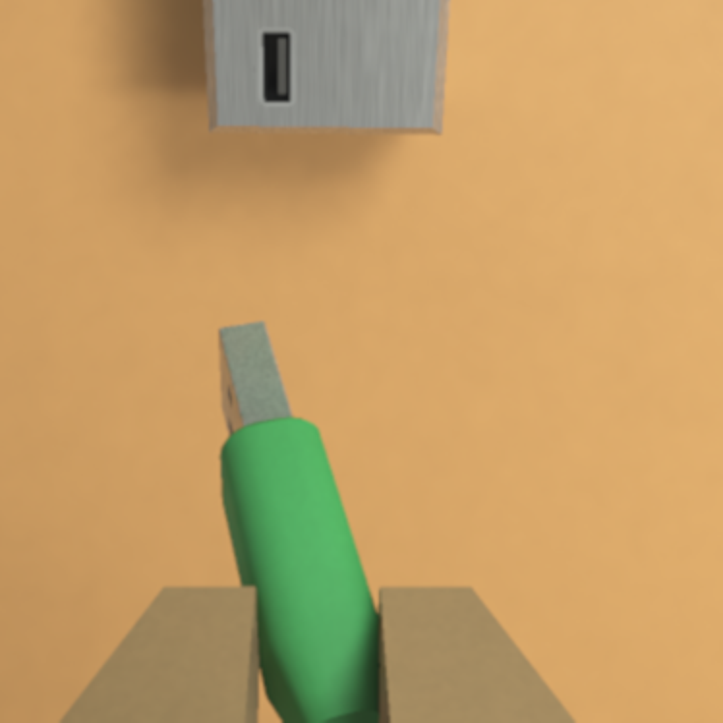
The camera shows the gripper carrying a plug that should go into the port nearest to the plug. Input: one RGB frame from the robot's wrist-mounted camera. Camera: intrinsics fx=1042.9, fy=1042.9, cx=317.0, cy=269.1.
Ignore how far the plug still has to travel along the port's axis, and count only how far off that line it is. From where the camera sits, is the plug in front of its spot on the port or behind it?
behind

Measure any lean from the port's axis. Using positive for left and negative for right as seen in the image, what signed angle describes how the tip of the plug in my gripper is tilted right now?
18.9°

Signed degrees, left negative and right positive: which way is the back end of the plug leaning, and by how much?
+18.9°

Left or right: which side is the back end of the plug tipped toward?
Right

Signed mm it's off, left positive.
-2.4 mm

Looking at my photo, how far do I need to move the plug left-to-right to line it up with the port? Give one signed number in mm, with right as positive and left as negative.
-2.4 mm

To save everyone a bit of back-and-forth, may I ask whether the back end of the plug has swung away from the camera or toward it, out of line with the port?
Away
